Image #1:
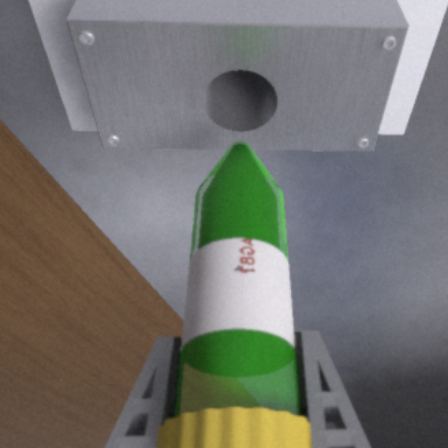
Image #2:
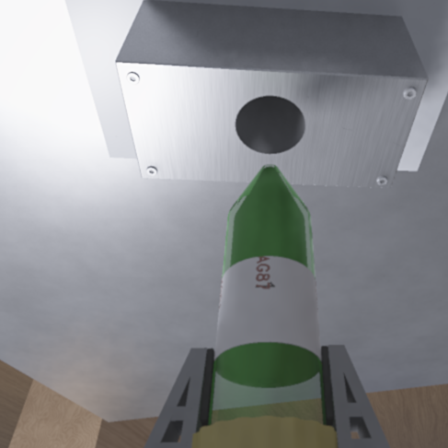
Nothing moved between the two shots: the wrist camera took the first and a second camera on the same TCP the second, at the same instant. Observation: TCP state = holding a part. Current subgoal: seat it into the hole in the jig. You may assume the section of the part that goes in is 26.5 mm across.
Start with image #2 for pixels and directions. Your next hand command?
It's lined up and straight, so push it straight in.

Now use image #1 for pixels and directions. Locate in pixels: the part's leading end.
(240, 148)

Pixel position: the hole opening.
(240, 102)

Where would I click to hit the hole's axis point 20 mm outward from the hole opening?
(240, 137)

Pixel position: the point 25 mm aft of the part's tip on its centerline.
(239, 204)

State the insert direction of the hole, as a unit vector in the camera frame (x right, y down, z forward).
[-0.01, -0.75, 0.66]

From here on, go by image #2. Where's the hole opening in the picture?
(270, 126)

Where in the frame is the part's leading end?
(269, 171)

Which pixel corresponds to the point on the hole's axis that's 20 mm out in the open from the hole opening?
(270, 159)

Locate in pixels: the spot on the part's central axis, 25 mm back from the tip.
(269, 223)

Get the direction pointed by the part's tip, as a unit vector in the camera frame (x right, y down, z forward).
[-0.01, -0.75, 0.66]

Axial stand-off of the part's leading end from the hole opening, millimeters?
25.7 mm

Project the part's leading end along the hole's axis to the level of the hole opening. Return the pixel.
(270, 127)

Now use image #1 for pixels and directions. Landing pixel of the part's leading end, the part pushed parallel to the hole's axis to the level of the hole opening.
(240, 102)

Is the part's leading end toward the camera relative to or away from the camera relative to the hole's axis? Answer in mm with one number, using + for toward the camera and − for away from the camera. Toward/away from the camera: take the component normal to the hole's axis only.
+0.3
